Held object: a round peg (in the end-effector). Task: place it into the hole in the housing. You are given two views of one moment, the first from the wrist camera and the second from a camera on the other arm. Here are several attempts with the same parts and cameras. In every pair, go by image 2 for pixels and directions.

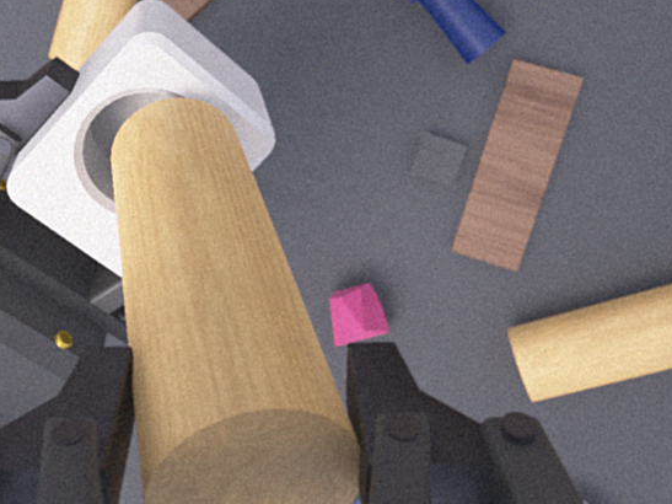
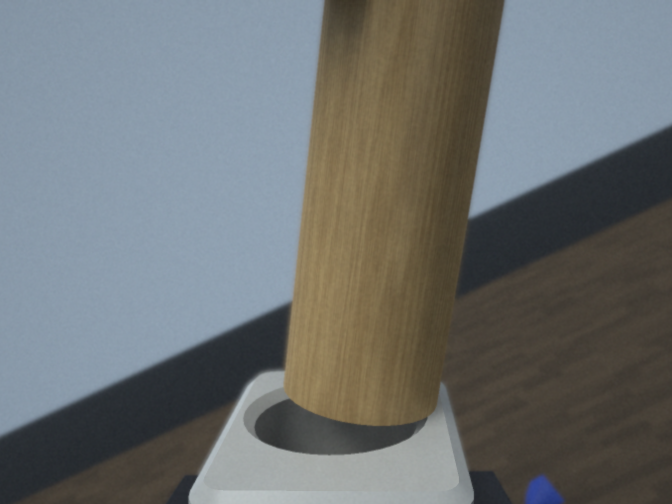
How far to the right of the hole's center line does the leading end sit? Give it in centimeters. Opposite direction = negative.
0.48

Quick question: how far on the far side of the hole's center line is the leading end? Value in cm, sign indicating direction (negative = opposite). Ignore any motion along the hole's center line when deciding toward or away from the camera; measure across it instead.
0.50

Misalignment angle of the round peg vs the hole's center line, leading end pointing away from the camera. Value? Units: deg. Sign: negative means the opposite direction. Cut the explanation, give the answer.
1

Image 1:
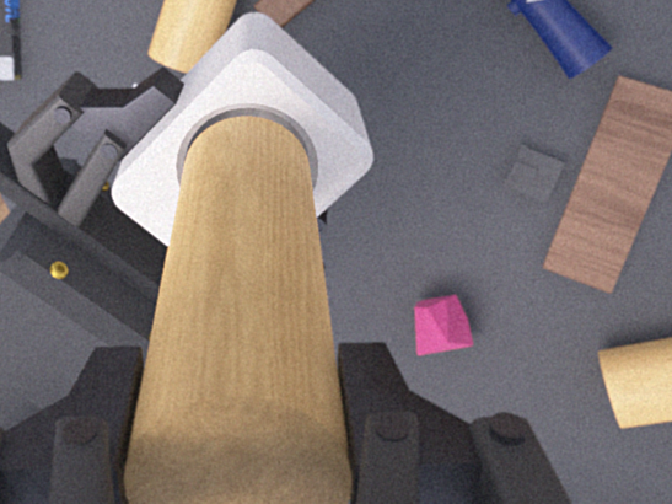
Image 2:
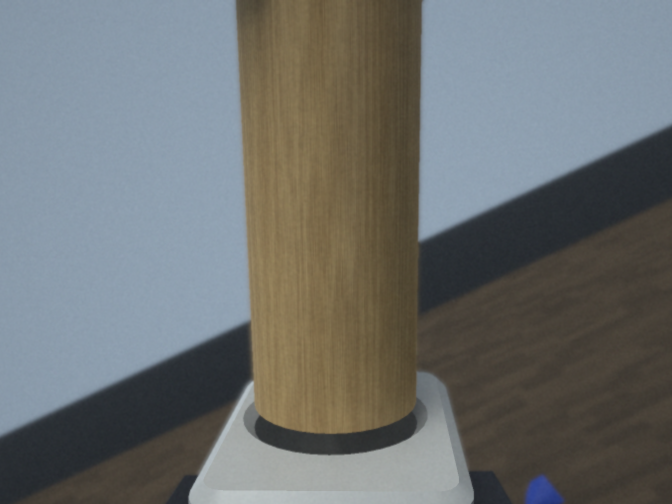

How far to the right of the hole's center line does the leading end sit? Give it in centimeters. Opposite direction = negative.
0.00

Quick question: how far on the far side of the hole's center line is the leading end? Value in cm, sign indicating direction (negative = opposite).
0.00

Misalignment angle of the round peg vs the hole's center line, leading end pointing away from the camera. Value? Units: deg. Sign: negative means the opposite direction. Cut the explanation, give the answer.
0
